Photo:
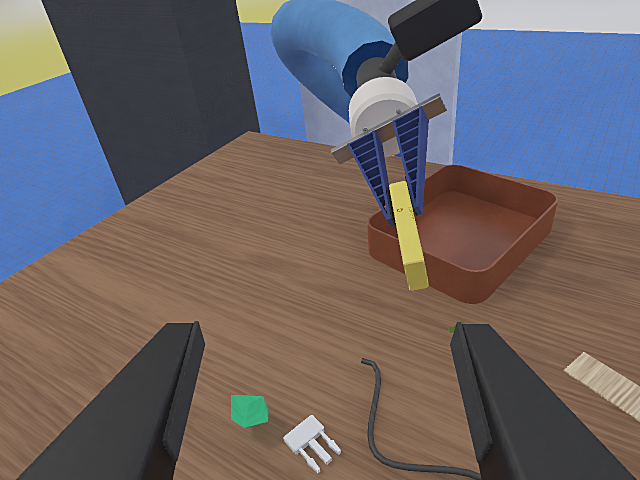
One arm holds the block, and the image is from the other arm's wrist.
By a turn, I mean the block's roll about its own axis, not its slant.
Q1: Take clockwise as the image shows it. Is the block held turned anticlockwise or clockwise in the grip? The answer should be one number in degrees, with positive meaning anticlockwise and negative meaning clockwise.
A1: -15.5

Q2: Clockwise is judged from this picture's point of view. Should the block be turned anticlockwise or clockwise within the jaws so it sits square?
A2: anticlockwise

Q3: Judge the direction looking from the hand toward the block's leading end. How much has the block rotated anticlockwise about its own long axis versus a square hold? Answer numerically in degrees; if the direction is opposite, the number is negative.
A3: 15.5

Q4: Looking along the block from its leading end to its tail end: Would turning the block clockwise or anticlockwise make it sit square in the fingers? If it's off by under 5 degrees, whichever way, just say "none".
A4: anticlockwise
